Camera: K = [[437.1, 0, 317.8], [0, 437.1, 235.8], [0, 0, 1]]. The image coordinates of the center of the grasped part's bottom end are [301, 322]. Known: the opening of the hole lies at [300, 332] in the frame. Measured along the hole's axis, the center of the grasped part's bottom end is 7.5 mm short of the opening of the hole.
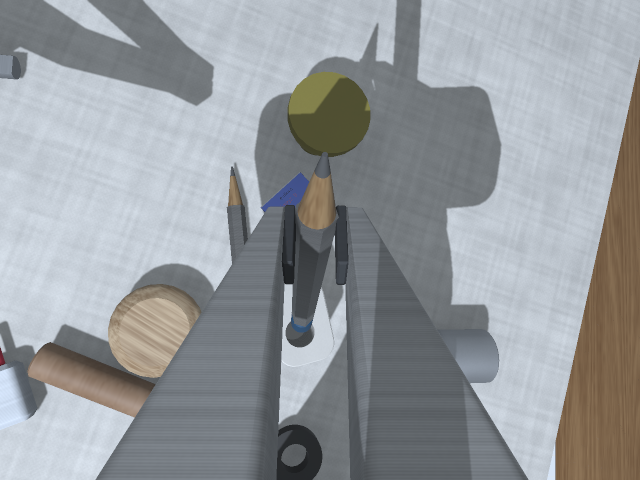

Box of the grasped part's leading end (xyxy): [293, 314, 309, 330]
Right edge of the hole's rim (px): [314, 332]
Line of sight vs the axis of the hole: 11 deg
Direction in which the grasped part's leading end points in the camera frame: [-0.06, 0.38, 0.92]
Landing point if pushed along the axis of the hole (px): [299, 321]
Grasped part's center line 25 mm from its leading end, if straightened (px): [310, 328]
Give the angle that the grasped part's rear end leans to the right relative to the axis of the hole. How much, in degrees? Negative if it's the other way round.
-7
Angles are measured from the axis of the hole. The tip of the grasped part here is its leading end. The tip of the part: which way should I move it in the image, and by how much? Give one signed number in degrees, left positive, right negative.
7°
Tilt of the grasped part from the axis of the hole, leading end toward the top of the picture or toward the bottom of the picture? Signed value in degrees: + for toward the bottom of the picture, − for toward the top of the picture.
17
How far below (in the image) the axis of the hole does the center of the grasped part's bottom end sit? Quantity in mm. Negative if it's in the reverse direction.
-6
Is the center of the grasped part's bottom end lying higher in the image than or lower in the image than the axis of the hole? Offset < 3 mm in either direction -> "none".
Higher
